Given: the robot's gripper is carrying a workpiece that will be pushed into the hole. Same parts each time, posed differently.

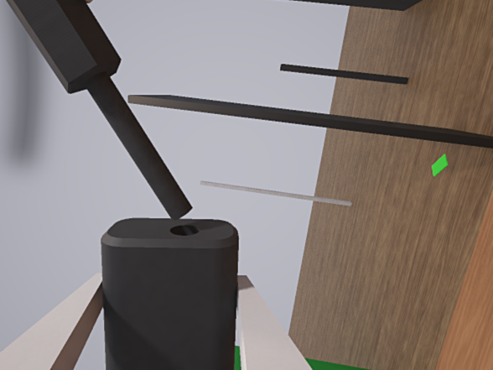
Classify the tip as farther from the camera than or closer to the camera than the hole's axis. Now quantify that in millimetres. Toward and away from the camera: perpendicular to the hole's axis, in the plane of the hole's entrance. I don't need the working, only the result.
2 mm farther
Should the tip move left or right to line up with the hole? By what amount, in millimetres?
1 mm right
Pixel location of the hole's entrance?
[184, 230]
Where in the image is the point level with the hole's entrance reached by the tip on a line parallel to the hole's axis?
[182, 228]
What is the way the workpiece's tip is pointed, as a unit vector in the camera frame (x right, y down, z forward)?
[0.51, 0.85, 0.17]
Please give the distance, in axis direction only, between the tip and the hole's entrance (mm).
4

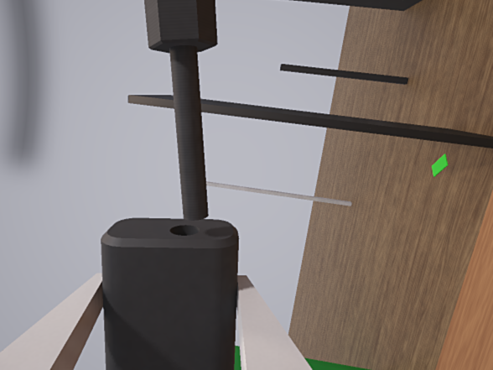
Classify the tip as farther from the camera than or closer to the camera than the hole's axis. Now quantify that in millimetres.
4 mm closer
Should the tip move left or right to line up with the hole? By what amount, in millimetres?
3 mm left
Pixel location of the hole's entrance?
[184, 230]
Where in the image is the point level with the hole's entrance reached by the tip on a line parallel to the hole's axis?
[195, 235]
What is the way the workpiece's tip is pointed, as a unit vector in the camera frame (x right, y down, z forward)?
[0.06, 0.98, 0.17]
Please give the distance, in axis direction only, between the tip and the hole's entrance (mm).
5

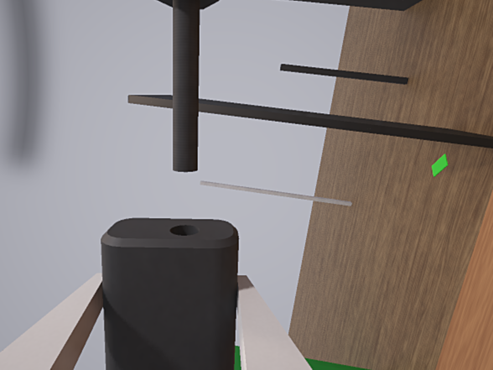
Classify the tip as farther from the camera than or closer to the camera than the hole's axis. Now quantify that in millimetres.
0 mm
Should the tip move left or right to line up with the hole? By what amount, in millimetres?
0 mm
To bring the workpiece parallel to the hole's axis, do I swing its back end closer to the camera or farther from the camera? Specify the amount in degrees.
0°
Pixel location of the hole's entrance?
[184, 230]
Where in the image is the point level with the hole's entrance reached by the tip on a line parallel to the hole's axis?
[184, 230]
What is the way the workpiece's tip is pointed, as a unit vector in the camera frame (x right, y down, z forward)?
[-0.03, 0.99, 0.17]
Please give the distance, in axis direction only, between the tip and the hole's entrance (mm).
16

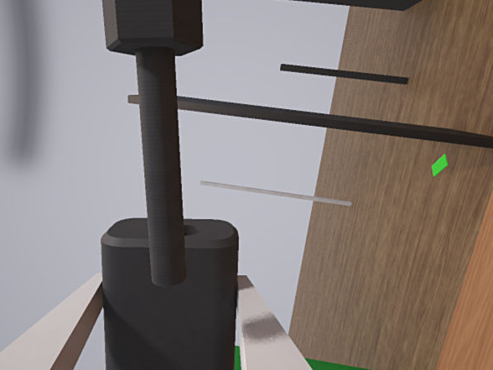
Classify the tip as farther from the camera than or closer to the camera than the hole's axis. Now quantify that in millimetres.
25 mm closer
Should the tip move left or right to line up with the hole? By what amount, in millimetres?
3 mm right
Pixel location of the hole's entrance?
[184, 230]
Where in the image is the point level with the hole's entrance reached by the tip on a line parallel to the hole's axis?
[169, 279]
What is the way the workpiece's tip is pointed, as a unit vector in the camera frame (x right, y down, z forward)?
[0.03, 0.98, 0.17]
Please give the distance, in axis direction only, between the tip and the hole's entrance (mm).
0

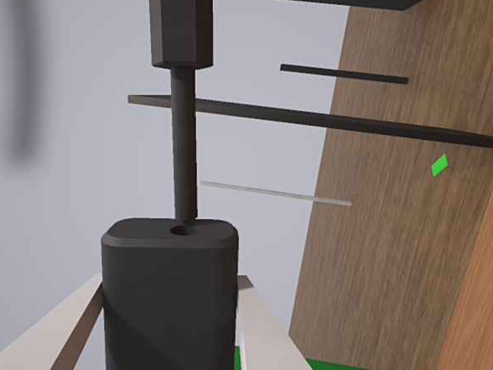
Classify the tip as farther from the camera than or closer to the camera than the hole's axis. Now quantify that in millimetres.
6 mm farther
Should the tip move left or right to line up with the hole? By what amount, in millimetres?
0 mm
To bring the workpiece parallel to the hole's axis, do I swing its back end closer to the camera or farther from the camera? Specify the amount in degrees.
0°
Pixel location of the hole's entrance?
[184, 230]
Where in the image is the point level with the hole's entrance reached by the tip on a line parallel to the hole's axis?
[186, 222]
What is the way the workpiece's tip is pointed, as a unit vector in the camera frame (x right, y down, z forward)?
[0.00, 0.98, 0.18]
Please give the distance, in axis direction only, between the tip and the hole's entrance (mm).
2

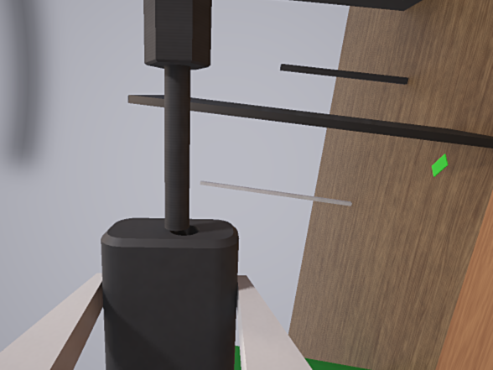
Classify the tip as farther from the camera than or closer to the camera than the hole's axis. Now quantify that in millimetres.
0 mm
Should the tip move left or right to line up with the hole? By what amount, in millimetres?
2 mm right
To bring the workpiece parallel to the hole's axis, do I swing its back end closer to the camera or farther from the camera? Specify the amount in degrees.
0°
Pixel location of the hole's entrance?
[184, 230]
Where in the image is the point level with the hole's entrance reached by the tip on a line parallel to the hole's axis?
[177, 230]
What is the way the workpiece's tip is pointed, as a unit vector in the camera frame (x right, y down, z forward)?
[-0.03, 0.99, 0.17]
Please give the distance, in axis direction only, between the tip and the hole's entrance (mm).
1

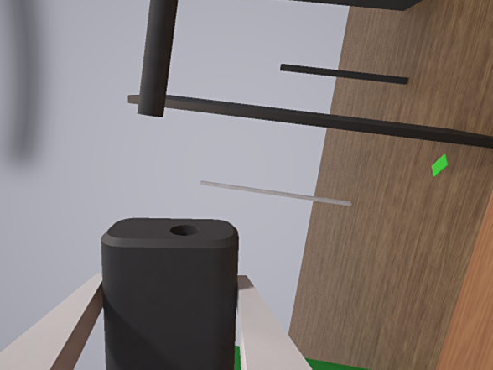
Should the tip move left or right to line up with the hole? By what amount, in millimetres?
8 mm right
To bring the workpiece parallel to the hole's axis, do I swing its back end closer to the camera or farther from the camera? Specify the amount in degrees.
1° farther
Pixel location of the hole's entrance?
[184, 230]
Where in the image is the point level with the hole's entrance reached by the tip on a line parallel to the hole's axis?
[151, 229]
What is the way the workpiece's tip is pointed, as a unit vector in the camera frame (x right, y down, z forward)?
[-0.16, 0.97, 0.17]
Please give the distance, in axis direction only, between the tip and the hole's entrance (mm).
29

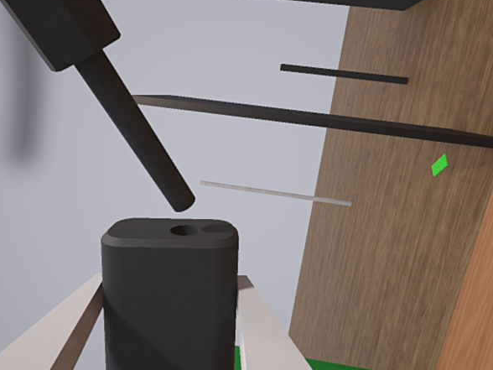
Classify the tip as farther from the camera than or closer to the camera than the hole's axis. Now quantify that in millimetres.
1 mm closer
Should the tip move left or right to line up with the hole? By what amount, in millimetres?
0 mm
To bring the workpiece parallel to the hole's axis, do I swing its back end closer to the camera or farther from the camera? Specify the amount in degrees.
20° farther
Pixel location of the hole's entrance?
[184, 230]
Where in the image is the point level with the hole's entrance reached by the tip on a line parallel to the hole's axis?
[184, 231]
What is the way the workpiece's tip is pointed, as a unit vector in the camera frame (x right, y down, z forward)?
[0.41, 0.77, 0.49]
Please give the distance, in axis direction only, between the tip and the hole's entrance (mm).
7
